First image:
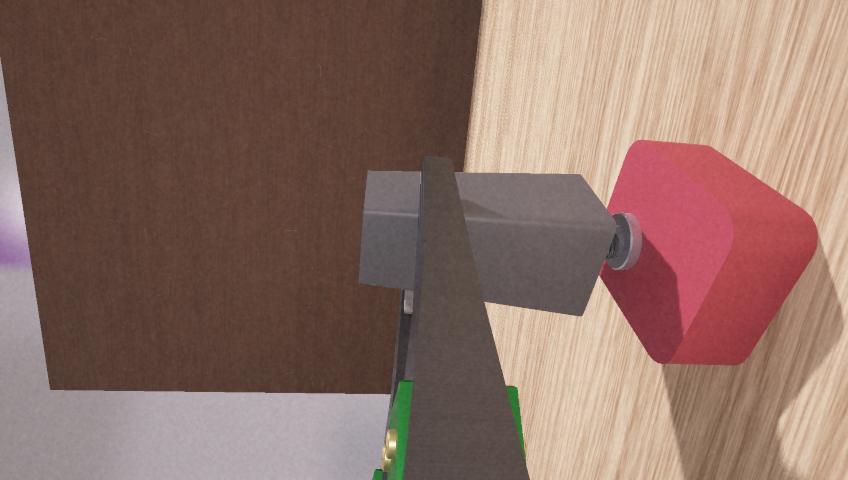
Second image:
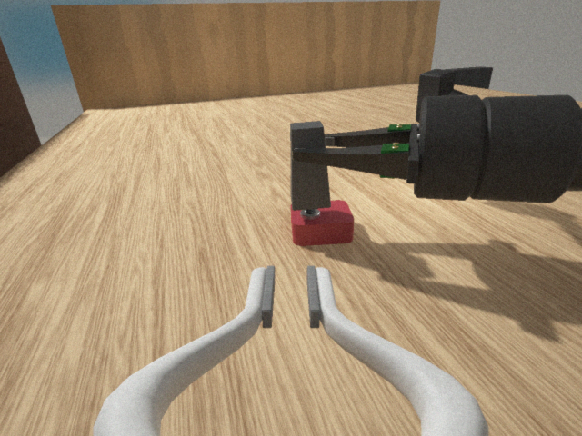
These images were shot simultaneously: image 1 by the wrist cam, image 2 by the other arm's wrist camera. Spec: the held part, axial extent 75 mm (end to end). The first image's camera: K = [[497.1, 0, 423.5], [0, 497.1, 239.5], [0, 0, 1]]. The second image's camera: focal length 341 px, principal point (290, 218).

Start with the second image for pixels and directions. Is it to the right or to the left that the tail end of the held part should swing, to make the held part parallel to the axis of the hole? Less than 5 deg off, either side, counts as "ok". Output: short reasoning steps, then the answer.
Leading end at (310, 212)
50 mm back along its center line: (307, 156)
If it were straight, that would be at (309, 156)
The difference has a component of 2.0 px to the left
At about 1.24 px/mm, that's 2.0 / 1.24 = 1.6 mm
Its tail end leans asin(1.6 / 50) = 2° that way, so its leading end points to the right
Answer: ok
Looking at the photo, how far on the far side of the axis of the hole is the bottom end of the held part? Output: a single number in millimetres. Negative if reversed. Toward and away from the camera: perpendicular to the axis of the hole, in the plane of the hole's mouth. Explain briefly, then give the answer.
The second image: leading end at (310, 212), hole at (310, 211)
The first image: leading end at (613, 246), hole at (615, 241)
Let g be the gap along the axis, d the offset away from the second image's camera, and s the offset to the right in the second image
s ≈ 0.5 mm
In the second image it looks -0.5 mm out along the axis: 0.9 g + 0.45 d = -0.5
In the first image it looks 1.5 mm across the axis (down is positive): -0.8 d + 0.59 s = 1.5
Solving: g = 0.2 mm, d = -1.5 mm
Answer: -1.5
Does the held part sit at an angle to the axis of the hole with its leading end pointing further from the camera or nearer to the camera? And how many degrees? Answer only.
1 deg nearer
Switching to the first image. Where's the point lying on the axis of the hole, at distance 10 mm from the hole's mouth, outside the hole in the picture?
(584, 239)
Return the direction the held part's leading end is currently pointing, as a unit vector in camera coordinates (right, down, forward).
[0.99, 0.08, 0.11]
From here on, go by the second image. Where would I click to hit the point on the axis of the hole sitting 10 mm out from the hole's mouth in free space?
(309, 201)
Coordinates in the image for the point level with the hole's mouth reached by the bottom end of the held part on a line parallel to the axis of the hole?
(310, 212)
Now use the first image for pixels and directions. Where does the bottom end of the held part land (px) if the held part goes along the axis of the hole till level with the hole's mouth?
(614, 246)
